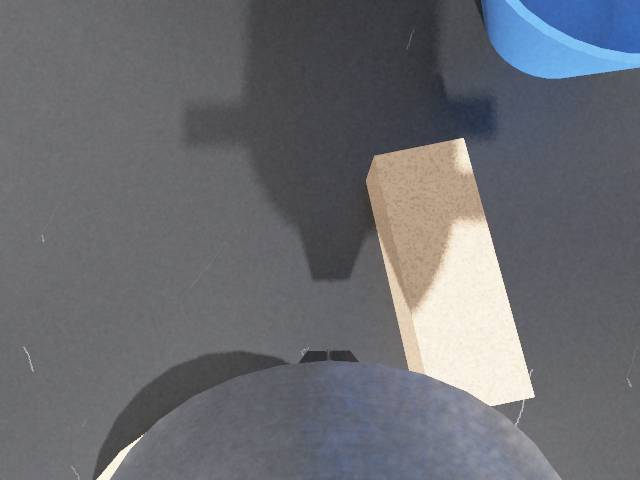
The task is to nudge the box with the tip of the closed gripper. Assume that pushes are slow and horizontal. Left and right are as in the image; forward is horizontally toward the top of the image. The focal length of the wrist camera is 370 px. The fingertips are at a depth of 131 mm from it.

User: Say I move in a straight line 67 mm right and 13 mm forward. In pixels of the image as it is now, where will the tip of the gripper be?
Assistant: (516, 319)

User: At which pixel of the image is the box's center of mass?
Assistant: (437, 272)

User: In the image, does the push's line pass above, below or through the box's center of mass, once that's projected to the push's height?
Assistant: Below it

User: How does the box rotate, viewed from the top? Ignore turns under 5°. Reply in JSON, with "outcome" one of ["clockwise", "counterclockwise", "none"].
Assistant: {"outcome": "counterclockwise"}
